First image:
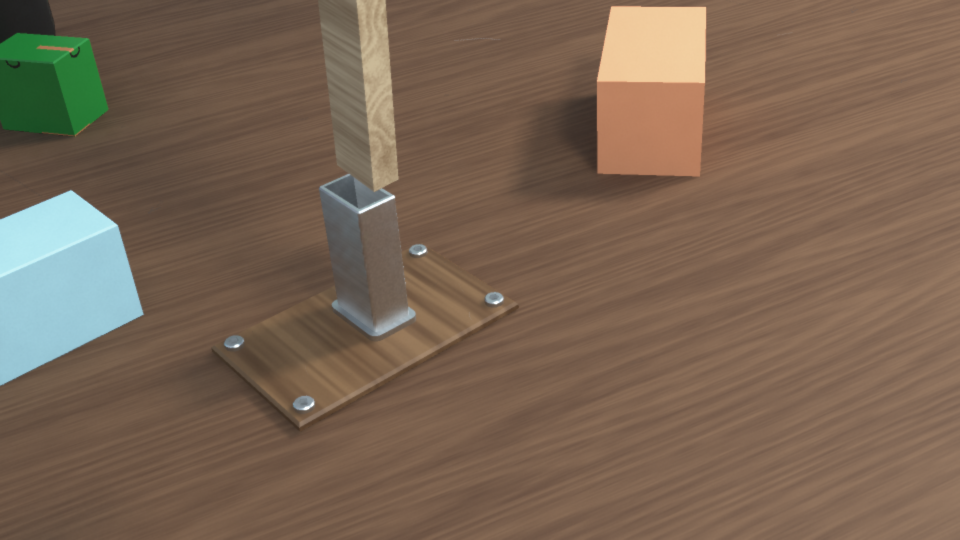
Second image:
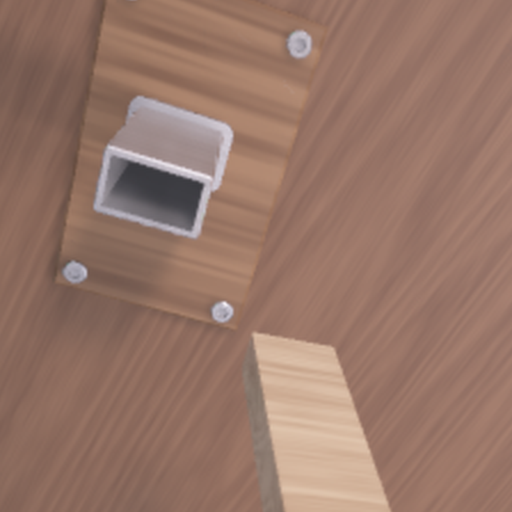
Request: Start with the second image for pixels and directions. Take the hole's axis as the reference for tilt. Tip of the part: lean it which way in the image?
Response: Right
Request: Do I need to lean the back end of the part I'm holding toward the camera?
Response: Yes.
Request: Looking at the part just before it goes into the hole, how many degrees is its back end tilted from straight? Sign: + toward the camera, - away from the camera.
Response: -3°
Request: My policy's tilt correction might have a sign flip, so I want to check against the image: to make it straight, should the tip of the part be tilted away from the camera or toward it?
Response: The tip should be tilted away from the camera.
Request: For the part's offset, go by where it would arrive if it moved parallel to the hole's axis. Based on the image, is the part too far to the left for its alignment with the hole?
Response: No
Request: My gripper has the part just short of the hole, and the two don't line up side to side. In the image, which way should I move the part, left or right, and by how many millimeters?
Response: Left, 30.1 mm
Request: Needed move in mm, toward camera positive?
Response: 18.0 mm
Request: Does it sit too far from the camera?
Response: Yes.
